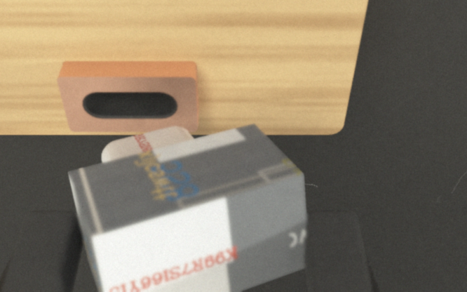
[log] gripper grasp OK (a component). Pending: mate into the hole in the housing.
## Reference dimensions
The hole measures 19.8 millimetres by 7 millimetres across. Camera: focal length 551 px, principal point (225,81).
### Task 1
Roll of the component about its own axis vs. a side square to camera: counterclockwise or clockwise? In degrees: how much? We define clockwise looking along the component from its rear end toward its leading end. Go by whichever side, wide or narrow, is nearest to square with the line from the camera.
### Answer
19.6° clockwise

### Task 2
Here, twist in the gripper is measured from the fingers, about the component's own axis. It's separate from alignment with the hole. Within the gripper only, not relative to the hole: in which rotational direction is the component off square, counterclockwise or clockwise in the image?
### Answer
Counterclockwise

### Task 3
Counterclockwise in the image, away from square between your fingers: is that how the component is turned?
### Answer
Yes

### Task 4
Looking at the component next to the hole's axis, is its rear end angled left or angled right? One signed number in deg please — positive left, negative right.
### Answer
-15.8

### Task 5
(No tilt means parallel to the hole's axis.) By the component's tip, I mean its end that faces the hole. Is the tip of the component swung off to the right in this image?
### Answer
No.

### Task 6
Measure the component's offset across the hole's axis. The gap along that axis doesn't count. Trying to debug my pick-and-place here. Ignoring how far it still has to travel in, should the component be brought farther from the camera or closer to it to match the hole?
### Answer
Closer

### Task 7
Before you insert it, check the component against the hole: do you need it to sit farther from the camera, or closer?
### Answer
Closer

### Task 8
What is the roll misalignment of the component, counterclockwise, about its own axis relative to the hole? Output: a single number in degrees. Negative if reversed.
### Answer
1.9

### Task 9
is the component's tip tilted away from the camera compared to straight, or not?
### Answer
yes
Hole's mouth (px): (130,105)
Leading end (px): (145,146)
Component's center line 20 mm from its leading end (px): (171,188)
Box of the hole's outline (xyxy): [84, 93, 175, 117]
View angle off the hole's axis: 43.7°
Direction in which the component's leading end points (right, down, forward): [-0.36, -0.28, 0.89]
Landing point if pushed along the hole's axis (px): (150,119)
